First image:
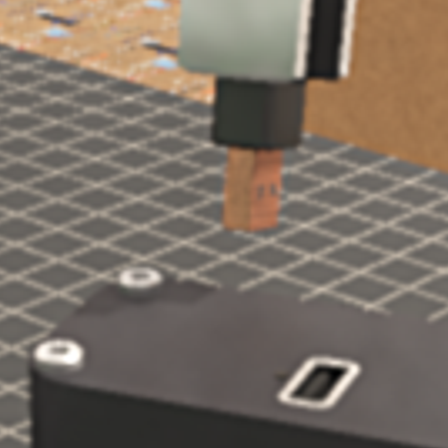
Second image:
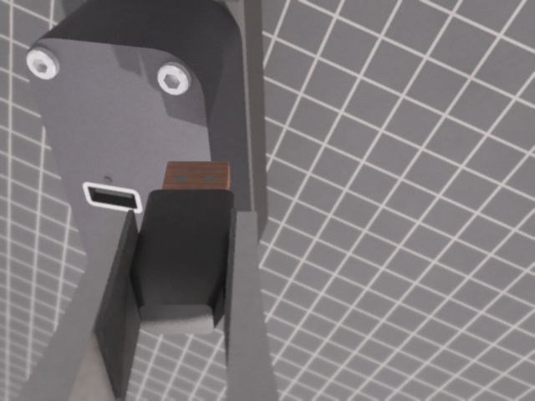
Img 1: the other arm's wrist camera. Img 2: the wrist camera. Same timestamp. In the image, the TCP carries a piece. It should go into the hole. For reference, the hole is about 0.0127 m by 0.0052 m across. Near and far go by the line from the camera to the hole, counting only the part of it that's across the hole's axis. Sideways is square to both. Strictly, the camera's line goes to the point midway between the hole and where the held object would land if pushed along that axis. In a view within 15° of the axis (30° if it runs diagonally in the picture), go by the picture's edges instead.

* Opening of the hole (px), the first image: (319, 382)
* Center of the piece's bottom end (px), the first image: (249, 227)
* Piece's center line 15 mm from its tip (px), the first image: (257, 126)
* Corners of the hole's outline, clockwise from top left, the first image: (316, 361), (352, 367), (322, 404), (285, 398)
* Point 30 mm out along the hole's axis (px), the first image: (326, 174)
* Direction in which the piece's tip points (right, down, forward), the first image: [-0.08, 0.99, 0.15]
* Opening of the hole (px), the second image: (112, 197)
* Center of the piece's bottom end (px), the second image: (199, 169)
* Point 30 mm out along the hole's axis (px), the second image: (46, 290)
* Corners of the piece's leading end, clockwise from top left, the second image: (167, 160), (229, 160), (230, 178), (169, 179)
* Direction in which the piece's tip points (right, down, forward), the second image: [-0.01, -0.63, 0.78]
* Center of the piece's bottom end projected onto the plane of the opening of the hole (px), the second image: (214, 143)
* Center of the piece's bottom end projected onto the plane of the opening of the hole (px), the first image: (248, 286)
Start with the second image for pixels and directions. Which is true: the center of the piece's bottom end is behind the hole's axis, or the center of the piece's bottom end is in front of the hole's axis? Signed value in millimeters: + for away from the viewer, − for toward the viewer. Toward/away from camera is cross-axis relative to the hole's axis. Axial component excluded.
-32.6
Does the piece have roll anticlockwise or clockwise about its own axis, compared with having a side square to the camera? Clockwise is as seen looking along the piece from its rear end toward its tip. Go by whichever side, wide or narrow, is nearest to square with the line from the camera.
Anticlockwise
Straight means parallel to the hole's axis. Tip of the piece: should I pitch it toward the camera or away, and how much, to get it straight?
Toward, 10.0°
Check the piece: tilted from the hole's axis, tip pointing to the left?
Yes
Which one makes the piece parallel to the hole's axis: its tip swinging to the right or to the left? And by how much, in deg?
Right, 12.0 degrees
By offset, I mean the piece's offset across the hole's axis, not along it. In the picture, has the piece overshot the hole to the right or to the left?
It has overshot to the right.
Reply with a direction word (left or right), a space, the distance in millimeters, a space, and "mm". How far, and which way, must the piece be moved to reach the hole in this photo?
left 12.2 mm
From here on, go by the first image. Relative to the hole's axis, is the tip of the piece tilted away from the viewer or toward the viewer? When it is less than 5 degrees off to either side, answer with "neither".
Toward
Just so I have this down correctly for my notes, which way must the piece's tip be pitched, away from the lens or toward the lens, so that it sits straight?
Away
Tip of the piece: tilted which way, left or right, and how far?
3.4° to the left
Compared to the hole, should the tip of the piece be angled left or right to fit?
Right.
